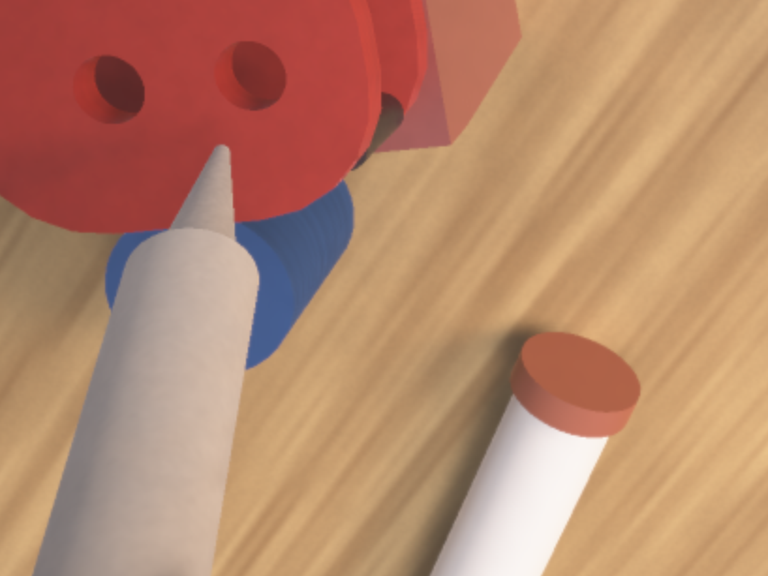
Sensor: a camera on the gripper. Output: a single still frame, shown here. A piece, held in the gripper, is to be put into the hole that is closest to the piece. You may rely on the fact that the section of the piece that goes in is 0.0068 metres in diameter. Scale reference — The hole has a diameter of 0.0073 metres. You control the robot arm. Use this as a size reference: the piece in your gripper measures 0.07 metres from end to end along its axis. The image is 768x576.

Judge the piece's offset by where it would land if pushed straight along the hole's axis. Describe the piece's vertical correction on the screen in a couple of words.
Move it up
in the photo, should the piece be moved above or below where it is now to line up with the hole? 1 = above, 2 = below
1
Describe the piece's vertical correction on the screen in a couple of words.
Move it up
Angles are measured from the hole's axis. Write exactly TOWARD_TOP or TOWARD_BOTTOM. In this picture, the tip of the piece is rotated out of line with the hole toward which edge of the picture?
TOWARD_TOP
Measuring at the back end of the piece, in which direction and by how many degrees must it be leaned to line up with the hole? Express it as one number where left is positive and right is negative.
+12.8°
